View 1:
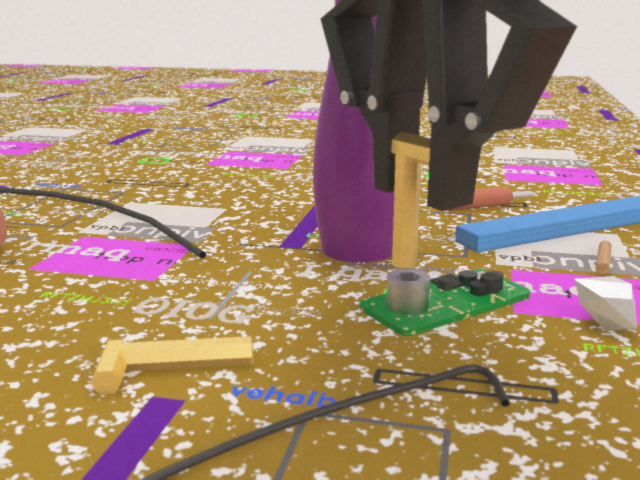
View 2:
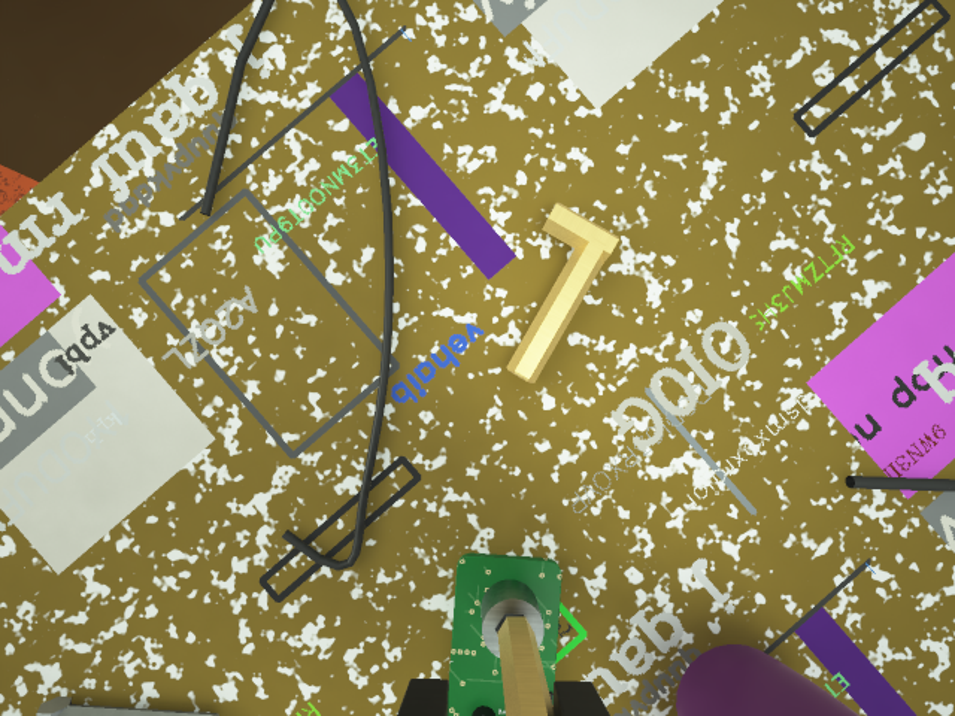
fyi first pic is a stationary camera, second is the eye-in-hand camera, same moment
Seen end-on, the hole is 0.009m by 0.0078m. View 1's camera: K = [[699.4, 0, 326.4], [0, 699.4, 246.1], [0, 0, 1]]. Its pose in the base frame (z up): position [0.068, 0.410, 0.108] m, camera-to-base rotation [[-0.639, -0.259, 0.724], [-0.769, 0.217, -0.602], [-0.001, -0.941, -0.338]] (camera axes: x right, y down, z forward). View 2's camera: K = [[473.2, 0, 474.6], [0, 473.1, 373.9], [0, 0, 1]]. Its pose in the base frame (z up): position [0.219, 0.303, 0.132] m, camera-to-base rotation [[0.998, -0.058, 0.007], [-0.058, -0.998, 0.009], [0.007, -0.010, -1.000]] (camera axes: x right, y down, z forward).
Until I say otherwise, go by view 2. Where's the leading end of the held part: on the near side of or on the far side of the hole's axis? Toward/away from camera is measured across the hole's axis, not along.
Near side
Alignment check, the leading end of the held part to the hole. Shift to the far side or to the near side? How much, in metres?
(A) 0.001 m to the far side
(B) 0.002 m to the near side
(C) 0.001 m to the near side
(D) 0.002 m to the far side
D
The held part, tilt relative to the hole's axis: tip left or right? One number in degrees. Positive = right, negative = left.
0
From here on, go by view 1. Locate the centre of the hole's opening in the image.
(408, 276)
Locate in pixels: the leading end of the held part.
(404, 265)
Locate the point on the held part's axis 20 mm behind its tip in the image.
(406, 210)
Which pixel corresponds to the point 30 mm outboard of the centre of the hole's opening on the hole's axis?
(412, 194)
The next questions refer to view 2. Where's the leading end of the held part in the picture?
(515, 631)
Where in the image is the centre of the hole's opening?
(513, 630)
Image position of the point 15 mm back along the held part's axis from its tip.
(522, 670)
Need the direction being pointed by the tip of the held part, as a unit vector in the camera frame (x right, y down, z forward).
[-0.01, 0.01, 1.00]
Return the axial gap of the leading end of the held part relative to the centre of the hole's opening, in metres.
0.005 m
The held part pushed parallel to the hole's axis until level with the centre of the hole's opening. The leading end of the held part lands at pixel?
(514, 621)
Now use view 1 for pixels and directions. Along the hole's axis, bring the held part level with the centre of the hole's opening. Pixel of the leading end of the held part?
(403, 277)
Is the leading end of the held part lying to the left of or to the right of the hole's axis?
Left
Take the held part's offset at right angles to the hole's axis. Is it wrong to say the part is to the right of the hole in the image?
Yes
